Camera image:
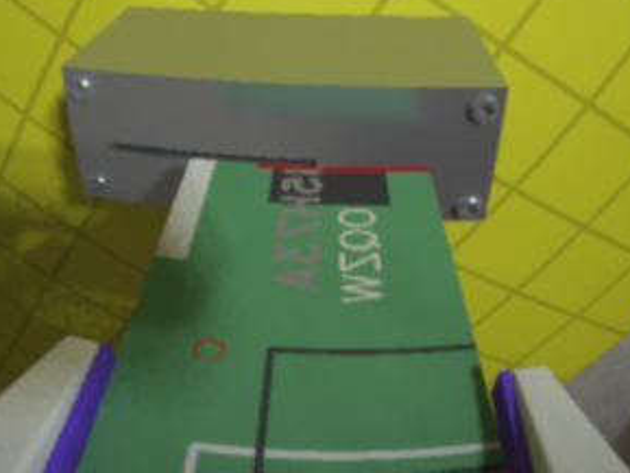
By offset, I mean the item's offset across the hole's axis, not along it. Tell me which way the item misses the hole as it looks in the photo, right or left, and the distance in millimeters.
Right, 24 millimeters

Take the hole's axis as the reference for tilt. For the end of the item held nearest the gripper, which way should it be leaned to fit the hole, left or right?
left

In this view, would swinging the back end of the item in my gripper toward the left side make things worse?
No

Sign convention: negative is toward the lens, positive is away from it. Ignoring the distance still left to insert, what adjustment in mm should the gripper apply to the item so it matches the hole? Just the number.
14
